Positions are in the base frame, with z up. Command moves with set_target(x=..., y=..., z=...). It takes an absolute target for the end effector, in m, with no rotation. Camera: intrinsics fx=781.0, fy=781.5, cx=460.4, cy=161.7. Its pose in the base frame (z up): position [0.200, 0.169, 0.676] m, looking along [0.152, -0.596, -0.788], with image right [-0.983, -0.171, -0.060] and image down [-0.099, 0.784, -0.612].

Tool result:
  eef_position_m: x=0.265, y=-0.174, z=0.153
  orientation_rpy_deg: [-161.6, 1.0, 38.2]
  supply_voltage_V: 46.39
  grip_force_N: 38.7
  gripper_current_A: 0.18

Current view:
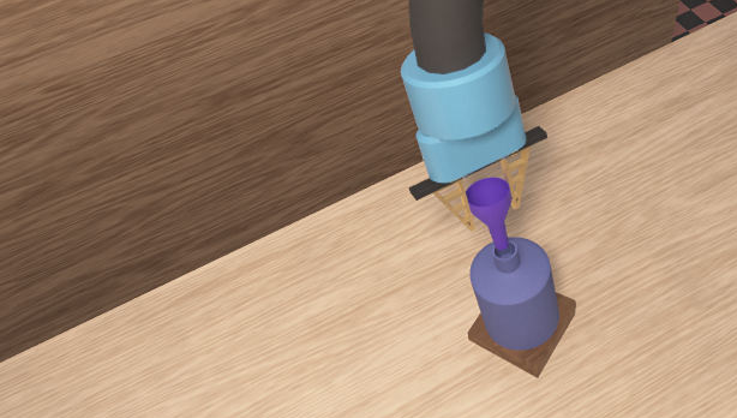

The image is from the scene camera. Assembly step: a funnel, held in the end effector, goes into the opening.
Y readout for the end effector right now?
-0.174 m

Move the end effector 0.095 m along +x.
set_target(x=0.360, y=-0.174, z=0.153)

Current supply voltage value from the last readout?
46.39 V

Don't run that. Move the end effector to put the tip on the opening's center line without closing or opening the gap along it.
set_target(x=0.262, y=-0.170, z=0.154)
